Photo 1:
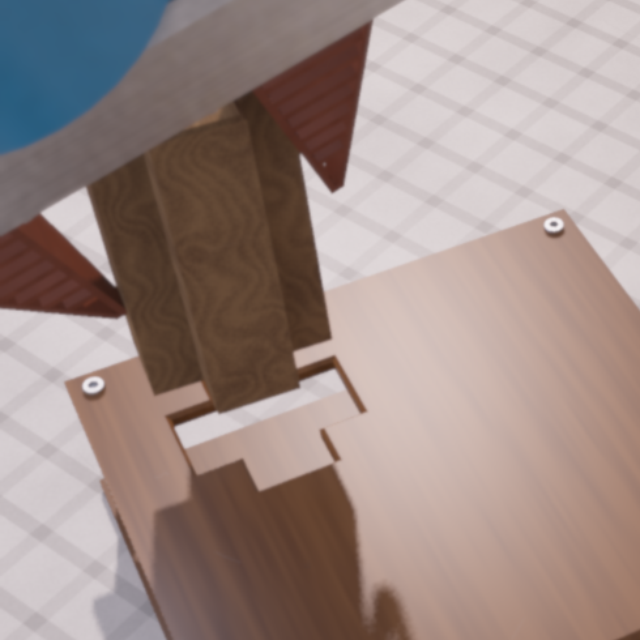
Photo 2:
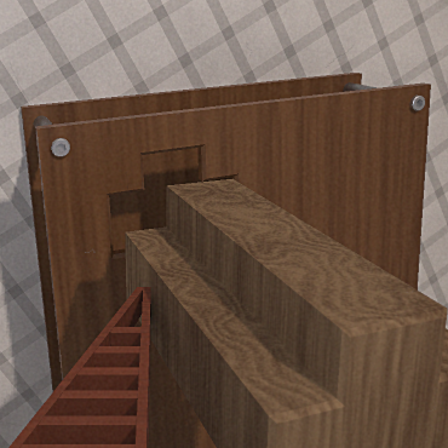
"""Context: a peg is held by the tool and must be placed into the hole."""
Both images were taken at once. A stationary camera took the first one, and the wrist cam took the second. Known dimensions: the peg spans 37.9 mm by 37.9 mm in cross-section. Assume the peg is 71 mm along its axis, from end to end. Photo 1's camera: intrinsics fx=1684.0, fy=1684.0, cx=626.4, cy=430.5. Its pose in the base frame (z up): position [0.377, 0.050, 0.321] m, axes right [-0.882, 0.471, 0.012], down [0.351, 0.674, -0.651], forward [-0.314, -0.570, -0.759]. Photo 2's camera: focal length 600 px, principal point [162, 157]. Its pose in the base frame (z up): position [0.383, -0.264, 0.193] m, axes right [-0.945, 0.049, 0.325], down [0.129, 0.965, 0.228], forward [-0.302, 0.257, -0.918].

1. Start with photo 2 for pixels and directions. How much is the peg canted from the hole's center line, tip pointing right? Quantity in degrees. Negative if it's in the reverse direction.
0
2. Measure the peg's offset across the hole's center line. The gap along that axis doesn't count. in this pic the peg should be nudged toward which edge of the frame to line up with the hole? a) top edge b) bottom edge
a
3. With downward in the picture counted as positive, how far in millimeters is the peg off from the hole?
+1.2 mm
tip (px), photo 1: [233, 342]
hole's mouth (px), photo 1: [266, 413]
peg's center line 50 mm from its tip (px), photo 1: [188, 157]
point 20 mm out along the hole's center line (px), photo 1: [252, 351]
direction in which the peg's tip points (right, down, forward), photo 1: [-0.01, 0.65, 0.76]
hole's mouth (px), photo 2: [176, 215]
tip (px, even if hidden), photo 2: [198, 254]
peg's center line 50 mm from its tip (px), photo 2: [307, 362]
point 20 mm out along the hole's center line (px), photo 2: [203, 240]
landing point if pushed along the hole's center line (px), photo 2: [164, 221]
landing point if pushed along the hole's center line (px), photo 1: [252, 422]
